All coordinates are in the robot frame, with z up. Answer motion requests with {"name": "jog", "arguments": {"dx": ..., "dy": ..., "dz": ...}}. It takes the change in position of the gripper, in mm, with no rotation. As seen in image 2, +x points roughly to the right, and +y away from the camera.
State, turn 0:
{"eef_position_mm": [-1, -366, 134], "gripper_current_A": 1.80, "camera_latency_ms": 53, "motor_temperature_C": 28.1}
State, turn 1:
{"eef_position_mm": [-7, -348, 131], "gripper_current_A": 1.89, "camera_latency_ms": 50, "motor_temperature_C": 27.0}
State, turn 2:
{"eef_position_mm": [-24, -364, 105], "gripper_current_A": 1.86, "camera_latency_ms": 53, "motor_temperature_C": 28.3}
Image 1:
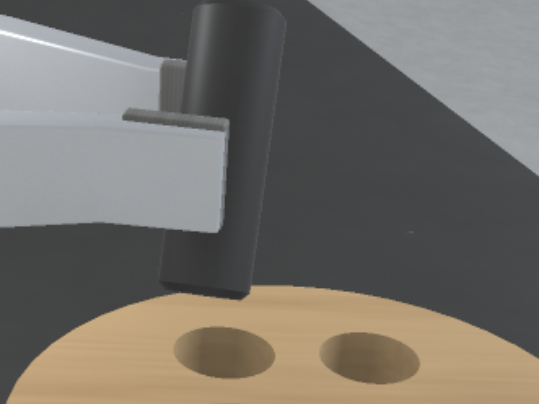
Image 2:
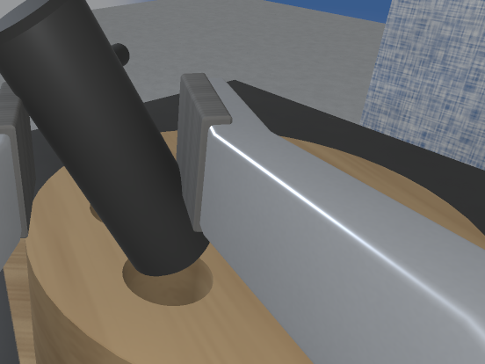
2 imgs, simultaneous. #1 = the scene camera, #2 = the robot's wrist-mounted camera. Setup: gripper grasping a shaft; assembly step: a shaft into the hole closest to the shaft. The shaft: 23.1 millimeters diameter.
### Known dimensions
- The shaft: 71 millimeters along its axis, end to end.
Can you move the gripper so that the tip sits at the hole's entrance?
{"name": "jog", "arguments": {"dx": 0, "dy": 7, "dz": -15}}
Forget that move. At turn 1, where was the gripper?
[-7, -348, 131]
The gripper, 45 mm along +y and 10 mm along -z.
{"name": "jog", "arguments": {"dx": 0, "dy": 45, "dz": -10}}
